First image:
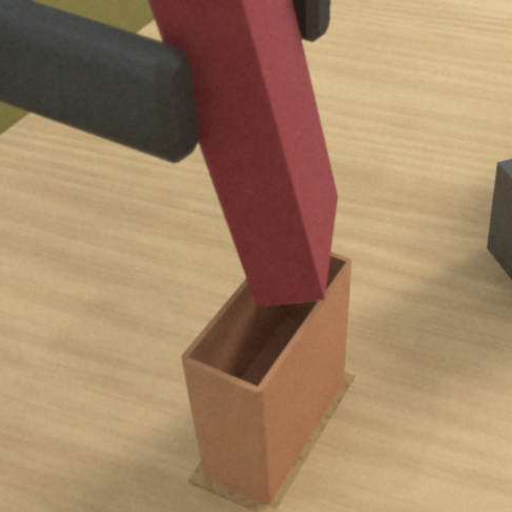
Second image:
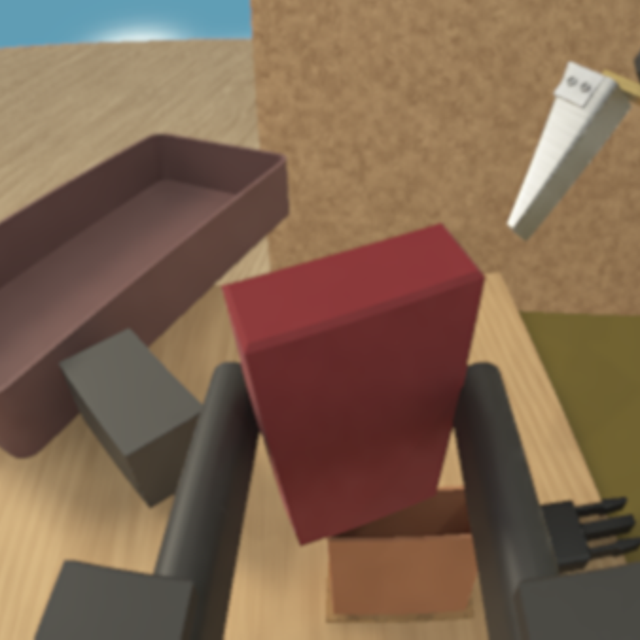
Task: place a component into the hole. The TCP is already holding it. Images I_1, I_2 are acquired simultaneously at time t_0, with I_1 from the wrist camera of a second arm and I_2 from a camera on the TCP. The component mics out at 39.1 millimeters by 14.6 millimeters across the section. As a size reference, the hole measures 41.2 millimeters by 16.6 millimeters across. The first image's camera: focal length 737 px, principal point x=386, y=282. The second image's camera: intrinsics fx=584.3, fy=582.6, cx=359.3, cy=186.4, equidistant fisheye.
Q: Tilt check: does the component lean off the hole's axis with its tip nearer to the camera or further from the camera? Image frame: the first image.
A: Nearer
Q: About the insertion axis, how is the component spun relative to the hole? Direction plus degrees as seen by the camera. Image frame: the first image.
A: CCW 23°
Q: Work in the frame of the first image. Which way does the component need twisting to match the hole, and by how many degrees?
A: Clockwise, 23°
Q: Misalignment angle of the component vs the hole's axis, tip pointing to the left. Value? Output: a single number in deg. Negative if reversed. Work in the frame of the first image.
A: -13
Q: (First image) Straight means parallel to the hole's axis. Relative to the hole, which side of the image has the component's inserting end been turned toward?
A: Right
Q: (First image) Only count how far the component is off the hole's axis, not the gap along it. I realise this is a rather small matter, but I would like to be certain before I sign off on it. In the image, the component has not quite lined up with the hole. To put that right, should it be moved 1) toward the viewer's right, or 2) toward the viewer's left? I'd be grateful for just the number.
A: 2
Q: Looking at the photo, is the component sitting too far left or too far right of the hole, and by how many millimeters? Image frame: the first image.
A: Too far right, 6.7 mm
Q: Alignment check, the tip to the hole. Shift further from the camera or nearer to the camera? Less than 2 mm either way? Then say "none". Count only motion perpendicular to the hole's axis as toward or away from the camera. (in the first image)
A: Nearer
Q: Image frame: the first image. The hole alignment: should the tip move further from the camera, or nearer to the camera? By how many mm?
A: Nearer, 11.4 mm
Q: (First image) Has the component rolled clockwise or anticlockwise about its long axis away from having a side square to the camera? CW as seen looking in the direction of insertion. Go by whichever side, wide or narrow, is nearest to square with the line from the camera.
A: Clockwise
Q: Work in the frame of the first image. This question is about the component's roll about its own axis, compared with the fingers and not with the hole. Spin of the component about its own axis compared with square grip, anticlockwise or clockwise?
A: Anticlockwise
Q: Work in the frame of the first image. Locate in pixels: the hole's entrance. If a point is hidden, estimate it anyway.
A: x=272, y=305
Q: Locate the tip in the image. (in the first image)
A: x=301, y=250
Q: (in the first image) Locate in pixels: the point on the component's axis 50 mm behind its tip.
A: x=241, y=38
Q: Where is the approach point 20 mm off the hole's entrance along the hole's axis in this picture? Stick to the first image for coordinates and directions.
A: x=269, y=239
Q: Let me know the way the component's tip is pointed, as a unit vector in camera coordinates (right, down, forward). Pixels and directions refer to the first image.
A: [0.15, 0.77, 0.62]
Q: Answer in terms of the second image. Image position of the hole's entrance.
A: x=406, y=513
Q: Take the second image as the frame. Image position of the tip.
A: x=359, y=501
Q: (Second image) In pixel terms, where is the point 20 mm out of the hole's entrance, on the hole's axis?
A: x=410, y=469
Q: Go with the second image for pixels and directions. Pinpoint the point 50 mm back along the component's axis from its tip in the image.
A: x=356, y=410
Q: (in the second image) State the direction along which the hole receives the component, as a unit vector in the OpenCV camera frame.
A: [0.00, 0.93, 0.37]
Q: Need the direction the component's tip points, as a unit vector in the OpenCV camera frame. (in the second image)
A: [0.01, 0.80, 0.60]
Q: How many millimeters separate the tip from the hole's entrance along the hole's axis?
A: 6.1 mm
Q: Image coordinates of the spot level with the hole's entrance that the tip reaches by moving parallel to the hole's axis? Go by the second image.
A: x=359, y=513
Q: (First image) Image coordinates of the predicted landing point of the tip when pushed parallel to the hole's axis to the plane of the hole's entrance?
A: x=301, y=269
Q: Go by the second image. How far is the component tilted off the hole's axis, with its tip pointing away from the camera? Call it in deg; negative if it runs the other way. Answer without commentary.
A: +15
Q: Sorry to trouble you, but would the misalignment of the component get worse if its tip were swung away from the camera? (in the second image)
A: Yes
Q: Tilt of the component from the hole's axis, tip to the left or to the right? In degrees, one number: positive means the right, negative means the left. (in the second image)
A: 0
